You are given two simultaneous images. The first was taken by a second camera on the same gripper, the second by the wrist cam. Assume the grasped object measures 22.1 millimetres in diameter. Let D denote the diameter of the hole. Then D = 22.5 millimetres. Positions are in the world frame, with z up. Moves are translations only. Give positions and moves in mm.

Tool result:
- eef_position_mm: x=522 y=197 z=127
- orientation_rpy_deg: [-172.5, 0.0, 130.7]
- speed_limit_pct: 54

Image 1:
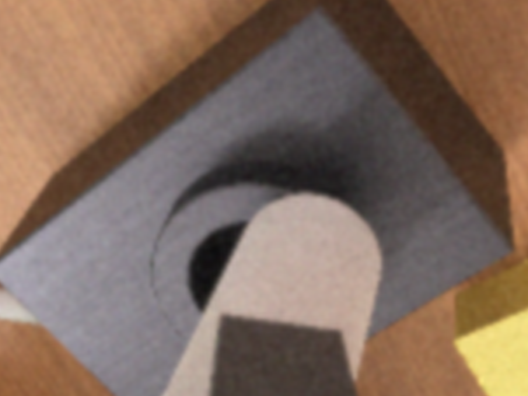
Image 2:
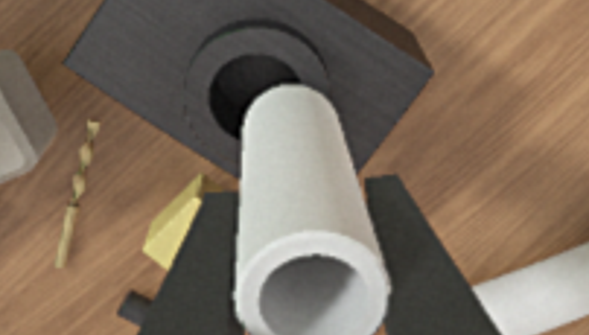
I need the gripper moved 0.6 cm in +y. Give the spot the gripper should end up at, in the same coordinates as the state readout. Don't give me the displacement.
x=522 y=203 z=127
